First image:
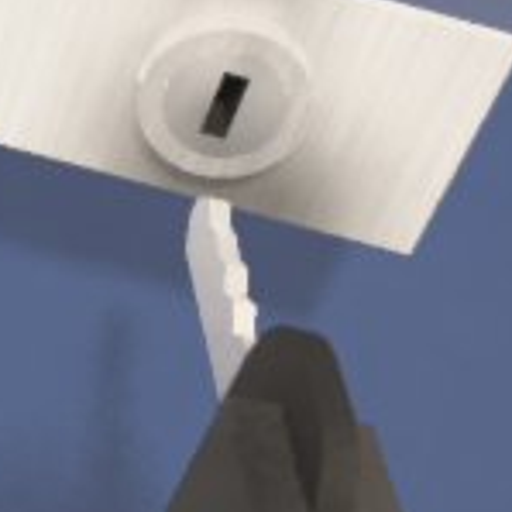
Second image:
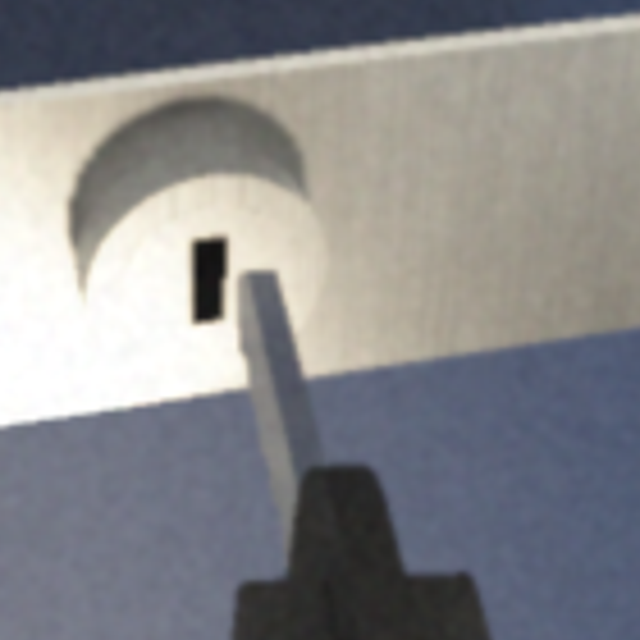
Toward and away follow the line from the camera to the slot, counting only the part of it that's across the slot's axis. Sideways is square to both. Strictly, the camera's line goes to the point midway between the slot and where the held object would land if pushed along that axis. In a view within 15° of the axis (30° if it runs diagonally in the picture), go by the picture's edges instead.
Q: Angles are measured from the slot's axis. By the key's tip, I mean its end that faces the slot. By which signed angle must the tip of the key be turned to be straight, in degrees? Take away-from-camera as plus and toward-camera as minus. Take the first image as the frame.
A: +2°
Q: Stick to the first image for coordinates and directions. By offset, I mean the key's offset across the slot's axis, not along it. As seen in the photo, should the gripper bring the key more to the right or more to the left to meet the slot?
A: It should bring it more to the right.
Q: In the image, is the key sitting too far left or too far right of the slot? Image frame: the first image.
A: Left
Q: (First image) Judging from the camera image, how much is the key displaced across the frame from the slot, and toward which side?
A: 2.3 mm toward the left
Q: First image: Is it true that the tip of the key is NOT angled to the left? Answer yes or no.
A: no
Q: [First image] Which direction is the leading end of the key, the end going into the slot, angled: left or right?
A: left
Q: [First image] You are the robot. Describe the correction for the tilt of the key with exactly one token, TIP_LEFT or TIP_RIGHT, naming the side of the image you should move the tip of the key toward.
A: TIP_RIGHT
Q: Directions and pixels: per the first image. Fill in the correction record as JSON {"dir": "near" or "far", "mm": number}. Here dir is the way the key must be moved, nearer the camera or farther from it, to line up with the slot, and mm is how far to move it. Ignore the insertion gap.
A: {"dir": "near", "mm": 6.1}
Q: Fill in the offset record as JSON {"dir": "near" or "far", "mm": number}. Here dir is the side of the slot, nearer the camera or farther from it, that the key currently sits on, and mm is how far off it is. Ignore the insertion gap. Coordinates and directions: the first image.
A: {"dir": "far", "mm": 6.1}
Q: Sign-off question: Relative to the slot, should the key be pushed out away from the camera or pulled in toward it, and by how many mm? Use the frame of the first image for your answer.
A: In toward the camera, 6.1 mm
